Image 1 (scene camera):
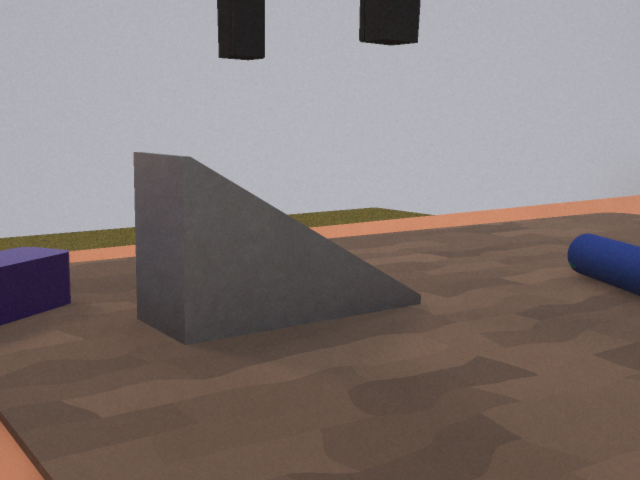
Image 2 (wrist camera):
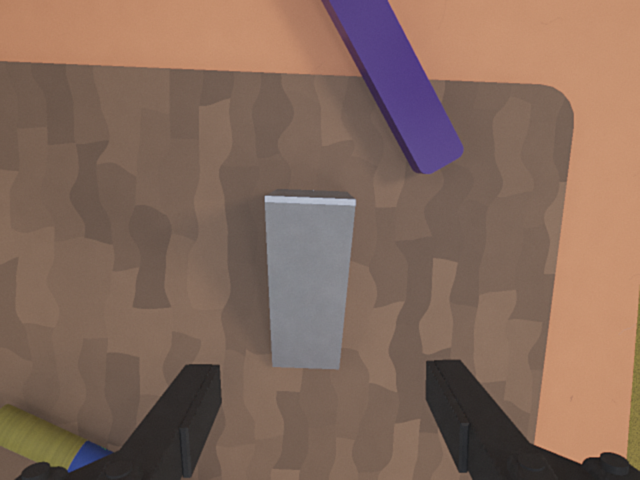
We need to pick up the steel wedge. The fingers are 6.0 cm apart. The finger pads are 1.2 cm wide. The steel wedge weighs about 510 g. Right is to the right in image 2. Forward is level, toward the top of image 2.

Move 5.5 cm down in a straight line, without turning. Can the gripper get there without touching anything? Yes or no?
Yes
